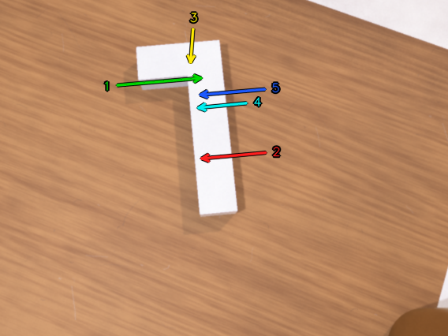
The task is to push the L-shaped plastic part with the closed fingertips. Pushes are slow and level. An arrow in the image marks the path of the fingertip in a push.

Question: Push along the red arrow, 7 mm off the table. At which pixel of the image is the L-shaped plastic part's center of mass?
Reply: [199, 114]

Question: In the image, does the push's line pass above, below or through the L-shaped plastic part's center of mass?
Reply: Below it

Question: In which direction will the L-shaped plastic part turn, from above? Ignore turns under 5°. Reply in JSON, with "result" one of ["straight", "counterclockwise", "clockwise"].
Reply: {"result": "clockwise"}
